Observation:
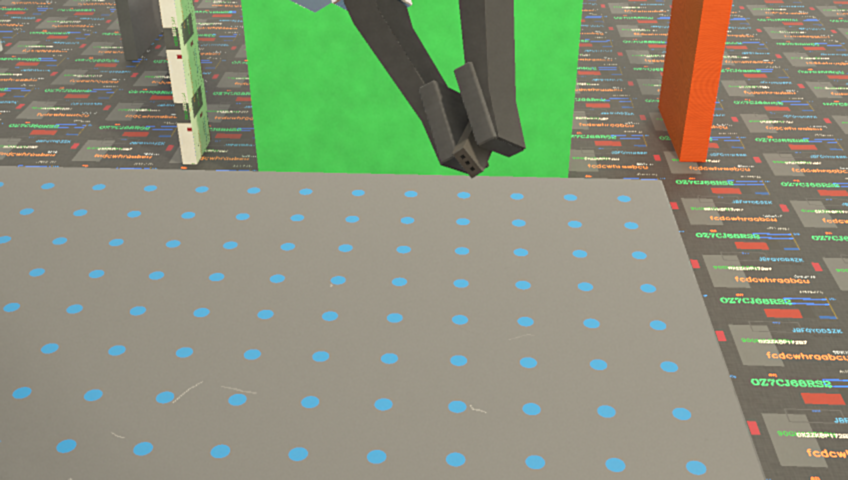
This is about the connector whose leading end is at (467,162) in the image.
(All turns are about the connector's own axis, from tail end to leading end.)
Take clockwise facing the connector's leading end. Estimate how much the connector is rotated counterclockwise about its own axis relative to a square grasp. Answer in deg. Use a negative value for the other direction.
8

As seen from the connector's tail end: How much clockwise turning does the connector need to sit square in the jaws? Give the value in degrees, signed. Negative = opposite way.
-8

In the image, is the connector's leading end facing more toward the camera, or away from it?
Toward

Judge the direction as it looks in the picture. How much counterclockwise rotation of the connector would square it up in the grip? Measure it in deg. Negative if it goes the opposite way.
-8

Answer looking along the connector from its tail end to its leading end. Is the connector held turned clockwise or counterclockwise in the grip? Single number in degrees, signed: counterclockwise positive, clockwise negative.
-8
